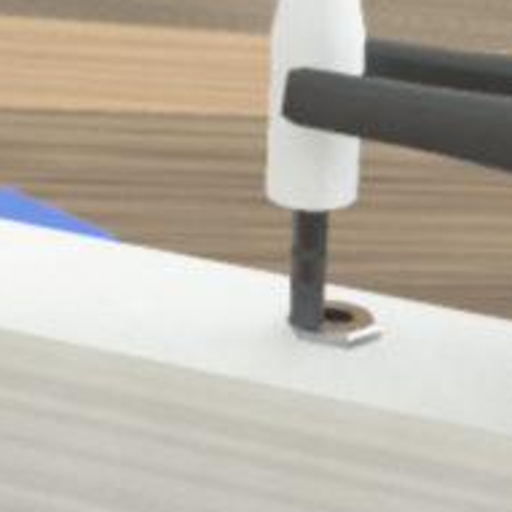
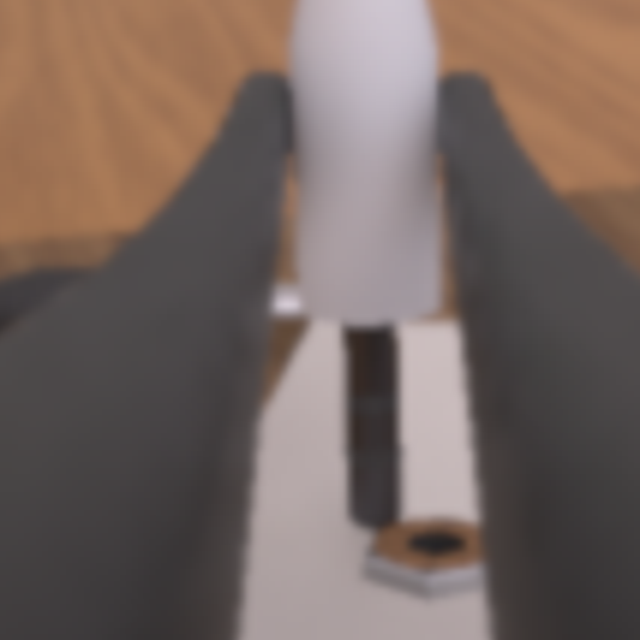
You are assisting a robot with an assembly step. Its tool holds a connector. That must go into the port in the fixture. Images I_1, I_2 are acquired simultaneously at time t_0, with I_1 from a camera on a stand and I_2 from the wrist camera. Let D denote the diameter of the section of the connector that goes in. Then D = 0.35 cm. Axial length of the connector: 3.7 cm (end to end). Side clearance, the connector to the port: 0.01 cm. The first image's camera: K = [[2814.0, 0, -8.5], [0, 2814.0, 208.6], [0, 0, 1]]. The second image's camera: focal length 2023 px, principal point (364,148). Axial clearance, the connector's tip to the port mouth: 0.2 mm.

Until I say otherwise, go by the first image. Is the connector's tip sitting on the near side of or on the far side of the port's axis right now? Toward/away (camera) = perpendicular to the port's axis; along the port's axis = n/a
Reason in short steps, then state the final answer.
The first image: bottom at (306,324), port at (335,315)
The second image: bottom at (375,523), port at (436,543)
Let g be the gap along the axis, d the offset away from the first image's camera, and s the offset to the right in the first image
s ≈ -2.8 mm
In the first image it looks -1.2 mm out along the axis: 0.92 g + 0.4 d = -1.2
In the second image it looks -3.8 mm across the axis (right is positive): 1.0 d + 0.09 s = -3.8
Solving: g = 0.2 mm, d = -3.5 mm
So: near side

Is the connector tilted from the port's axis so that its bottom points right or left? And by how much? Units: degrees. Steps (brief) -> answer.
Bottom at (306,324)
30 mm back along its center line: (317,36)
If it were straight, that would be at (339,36)
The difference has a component of 21.1 px left
At about 10.65 px/mm, that's 21.1 / 10.65 = 2.0 mm
Its top leans asin(2.0 / 30) = 4° that way, so its bottom points right
So: 4° right

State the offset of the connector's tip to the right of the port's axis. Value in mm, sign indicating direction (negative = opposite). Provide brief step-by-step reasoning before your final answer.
Bottom at (306,324), port at (335,315)
Gap along the axis ≈ 0.2 mm
Pushed straight in, it lands at (305,326)
Its miss has a component of 28.1 px left
Scale that way ≈ 10.16 px/mm
Offset = 28.1 / 10.16 = 2.8 mm
So: -2.8

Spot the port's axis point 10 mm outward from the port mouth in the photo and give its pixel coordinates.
(346,223)

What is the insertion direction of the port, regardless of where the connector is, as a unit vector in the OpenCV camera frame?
[-0.06, 0.92, 0.38]

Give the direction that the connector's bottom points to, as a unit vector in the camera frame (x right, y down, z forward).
[0.01, 0.92, 0.38]

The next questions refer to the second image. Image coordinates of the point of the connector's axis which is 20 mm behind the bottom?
(367,211)

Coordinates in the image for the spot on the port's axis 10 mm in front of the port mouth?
(435,390)

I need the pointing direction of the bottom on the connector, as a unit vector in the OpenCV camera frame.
[0.03, 0.99, 0.17]

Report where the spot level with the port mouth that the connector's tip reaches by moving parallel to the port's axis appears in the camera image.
(375,526)

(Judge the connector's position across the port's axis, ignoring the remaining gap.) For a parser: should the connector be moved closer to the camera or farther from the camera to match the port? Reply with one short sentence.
It should be moved closer to the camera.
